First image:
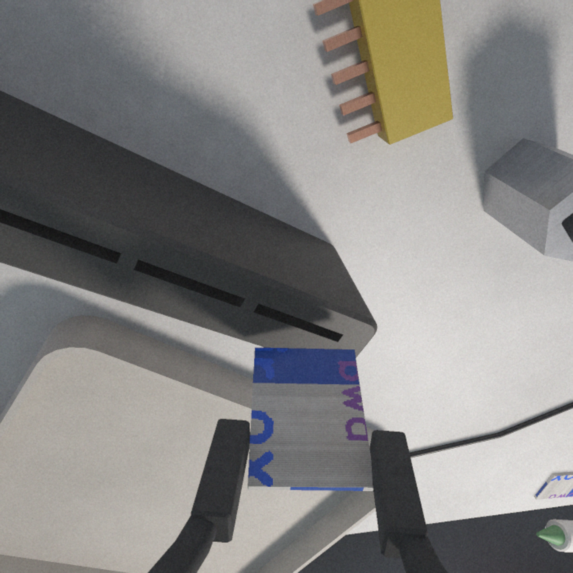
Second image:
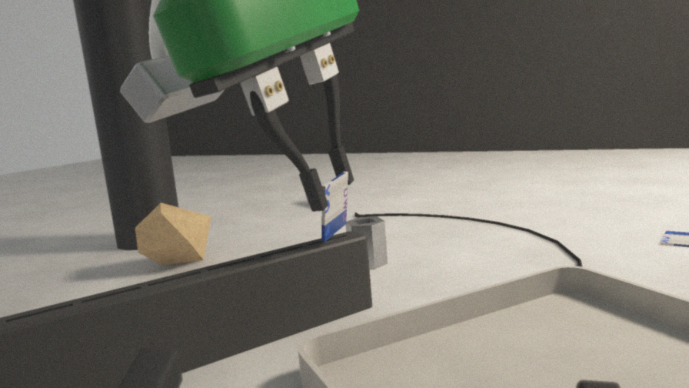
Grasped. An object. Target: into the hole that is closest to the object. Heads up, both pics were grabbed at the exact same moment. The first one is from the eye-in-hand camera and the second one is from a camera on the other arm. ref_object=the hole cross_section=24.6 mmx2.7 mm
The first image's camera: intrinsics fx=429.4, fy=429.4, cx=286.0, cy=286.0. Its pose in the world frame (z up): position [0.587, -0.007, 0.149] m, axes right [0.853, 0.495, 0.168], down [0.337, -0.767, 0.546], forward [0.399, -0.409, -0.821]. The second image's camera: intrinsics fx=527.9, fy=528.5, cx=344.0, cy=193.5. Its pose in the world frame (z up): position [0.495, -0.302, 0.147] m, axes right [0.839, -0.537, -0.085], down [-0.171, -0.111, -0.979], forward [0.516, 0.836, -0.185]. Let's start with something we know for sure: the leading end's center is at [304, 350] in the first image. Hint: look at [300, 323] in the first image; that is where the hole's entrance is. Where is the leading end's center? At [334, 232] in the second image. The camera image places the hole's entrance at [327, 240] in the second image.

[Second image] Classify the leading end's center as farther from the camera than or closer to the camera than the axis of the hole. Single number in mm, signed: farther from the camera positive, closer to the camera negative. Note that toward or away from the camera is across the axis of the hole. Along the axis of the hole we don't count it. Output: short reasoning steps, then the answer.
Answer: The second image: leading end at [334, 232], hole at [327, 240]
The first image: leading end at [304, 350], hole at [300, 323]
Let g be the gap along the axis, d the offset away from the second image's camera, and s the offset to the right in the second image
s ≈ 4.1 mm
In the second image it looks 3.8 mm out along the axis: 0.96 g + 0.27 d = 3.8
In the first image it looks -0.9 mm across the axis (right is positive): 0.96 d + 0.27 s = -0.9
Solving: g = 4.5 mm, d = -2.1 mm
=> -2.1
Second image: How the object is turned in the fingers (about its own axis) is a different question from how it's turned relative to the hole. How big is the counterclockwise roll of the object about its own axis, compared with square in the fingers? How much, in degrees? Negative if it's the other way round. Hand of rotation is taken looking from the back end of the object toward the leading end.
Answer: -3
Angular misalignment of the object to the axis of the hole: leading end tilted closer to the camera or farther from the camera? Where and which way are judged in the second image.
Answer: Farther
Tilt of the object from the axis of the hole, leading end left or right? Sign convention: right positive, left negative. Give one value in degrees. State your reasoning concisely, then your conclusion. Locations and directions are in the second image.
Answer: Leading end at [334, 232]
30 mm back along its center line: [335, 182]
If it were straight, that would be at [329, 178]
The difference has a component of 5.6 px right
At about 1.88 px/mm, that's 5.6 / 1.88 = 3.0 mm
Its back end leans asin(3.0 / 30) = 6° that way, so its leading end points left
=> -6
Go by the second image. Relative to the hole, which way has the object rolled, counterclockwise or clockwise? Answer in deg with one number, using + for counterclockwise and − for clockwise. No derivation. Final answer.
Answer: 28
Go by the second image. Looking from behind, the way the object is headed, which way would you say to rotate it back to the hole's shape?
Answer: Clockwise.
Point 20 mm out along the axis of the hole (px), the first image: [319, 384]
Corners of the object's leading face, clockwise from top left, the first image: [254, 346], [354, 348], [353, 354], [254, 351]
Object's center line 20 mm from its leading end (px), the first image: [308, 428]
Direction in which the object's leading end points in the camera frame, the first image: [-0.01, -0.71, 0.70]
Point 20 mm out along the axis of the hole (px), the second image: [324, 204]
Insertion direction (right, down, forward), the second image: [0.09, 0.98, 0.18]
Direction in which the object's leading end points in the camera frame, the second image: [-0.03, 0.91, 0.41]
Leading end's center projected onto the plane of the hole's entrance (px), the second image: [334, 240]
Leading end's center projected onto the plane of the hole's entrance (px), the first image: [300, 338]
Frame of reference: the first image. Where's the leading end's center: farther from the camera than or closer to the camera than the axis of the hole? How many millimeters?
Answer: 4.6 mm farther
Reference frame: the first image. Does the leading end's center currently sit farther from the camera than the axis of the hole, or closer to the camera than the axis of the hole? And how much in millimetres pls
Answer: 4.6 mm farther
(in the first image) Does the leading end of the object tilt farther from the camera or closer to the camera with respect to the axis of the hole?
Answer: Closer
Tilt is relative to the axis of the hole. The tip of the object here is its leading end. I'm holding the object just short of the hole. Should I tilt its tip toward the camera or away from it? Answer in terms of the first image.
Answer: Away from the camera.
